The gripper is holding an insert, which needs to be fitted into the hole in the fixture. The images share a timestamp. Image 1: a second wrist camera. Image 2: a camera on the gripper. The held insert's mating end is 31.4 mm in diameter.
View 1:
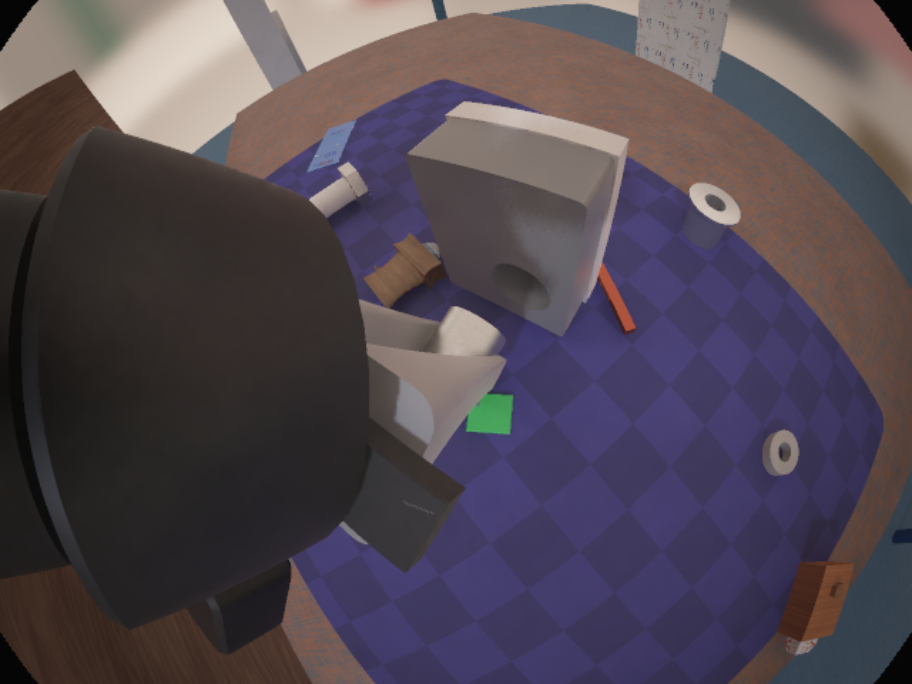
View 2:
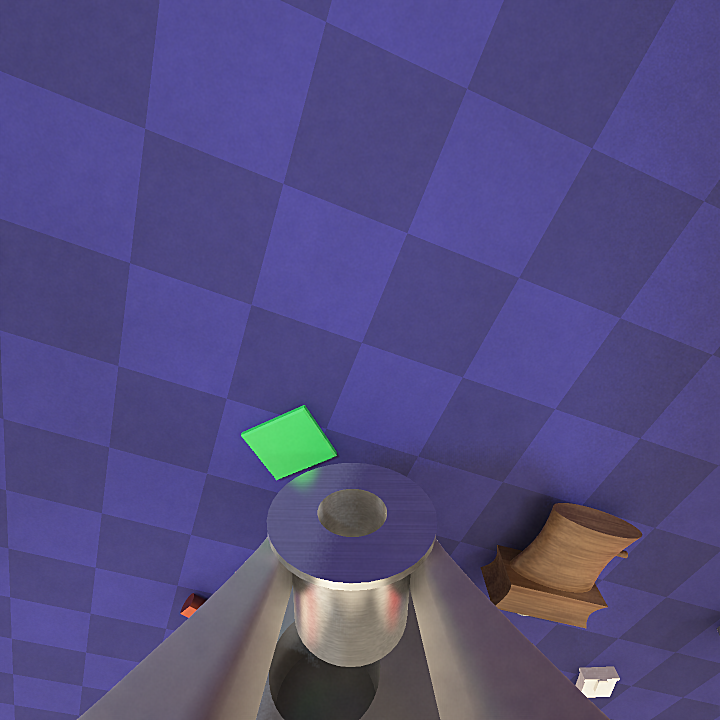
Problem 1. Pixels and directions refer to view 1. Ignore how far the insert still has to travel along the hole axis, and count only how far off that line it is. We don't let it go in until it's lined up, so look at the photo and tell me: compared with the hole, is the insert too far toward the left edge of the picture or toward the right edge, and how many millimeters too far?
Toward the left edge, 7 mm
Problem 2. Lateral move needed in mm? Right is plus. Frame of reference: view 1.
7 mm
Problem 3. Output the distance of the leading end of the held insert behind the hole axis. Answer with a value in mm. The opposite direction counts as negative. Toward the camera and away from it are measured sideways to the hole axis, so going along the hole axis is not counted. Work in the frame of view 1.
3
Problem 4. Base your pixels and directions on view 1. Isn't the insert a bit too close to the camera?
No
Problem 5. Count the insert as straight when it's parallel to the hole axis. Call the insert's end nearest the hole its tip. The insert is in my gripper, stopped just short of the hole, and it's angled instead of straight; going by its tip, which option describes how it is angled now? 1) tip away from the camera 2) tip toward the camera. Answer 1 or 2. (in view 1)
2
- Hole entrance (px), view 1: (520, 287)
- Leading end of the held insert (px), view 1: (478, 324)
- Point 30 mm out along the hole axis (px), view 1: (488, 334)
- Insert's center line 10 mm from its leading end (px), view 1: (467, 342)
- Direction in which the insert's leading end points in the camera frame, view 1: [0.53, -0.84, 0.13]
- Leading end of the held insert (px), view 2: (351, 607)
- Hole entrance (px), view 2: (325, 664)
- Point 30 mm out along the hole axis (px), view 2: (323, 605)
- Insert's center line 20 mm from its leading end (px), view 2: (351, 551)
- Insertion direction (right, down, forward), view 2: [-0.02, 0.89, 0.45]
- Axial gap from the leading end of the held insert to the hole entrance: 28 mm
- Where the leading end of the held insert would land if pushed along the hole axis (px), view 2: (349, 661)
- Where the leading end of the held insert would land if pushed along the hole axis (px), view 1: (507, 282)
